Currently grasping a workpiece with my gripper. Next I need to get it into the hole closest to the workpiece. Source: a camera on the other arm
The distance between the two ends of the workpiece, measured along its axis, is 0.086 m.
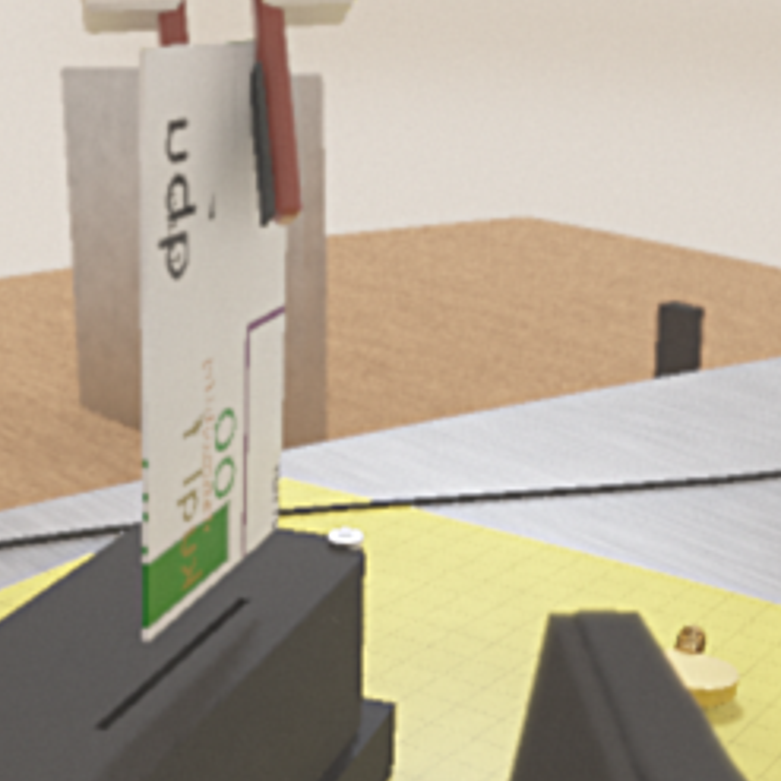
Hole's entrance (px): [178, 658]
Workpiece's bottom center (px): [216, 578]
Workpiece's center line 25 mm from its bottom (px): [219, 432]
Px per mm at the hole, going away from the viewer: 2.5
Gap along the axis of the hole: 11.2 mm
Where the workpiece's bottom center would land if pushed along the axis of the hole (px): [218, 641]
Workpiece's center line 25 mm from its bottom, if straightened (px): [213, 431]
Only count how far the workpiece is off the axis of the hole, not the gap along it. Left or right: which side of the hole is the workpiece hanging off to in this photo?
right
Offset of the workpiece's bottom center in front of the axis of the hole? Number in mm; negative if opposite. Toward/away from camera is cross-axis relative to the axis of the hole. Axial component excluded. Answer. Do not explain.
-6.4
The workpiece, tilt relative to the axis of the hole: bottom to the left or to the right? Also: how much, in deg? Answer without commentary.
Left, 2.0°
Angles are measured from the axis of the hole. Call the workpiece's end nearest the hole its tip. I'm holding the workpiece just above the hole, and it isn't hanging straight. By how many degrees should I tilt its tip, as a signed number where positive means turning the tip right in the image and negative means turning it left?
2.0°
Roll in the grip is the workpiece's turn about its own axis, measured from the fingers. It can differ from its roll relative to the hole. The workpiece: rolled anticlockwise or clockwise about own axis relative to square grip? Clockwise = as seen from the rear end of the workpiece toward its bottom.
Clockwise
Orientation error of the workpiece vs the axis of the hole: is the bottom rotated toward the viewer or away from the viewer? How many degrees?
Away, 1.1°
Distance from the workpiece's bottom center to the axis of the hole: 9.1 mm
